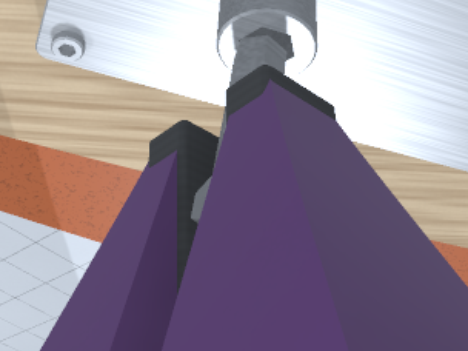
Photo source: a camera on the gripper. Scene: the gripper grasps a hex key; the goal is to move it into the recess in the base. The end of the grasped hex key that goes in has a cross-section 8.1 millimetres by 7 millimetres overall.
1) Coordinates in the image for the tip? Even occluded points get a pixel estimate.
[260, 52]
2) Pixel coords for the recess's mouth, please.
[266, 48]
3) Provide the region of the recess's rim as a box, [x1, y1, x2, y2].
[239, 27, 294, 68]
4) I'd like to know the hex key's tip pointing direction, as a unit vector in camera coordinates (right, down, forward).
[0.11, -0.70, 0.71]
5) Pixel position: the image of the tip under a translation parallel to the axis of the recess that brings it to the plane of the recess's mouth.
[260, 50]
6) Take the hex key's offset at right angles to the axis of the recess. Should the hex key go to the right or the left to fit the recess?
It should go to the right.
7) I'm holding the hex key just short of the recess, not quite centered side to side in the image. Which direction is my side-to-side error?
Leftward.
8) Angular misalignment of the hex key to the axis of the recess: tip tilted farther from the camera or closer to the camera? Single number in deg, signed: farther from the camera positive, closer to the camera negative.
4
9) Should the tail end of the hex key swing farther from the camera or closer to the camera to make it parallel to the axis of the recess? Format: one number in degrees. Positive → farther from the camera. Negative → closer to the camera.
4
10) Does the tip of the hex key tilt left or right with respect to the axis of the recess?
right
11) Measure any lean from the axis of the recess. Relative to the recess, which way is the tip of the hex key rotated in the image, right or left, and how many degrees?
Right, 5 degrees
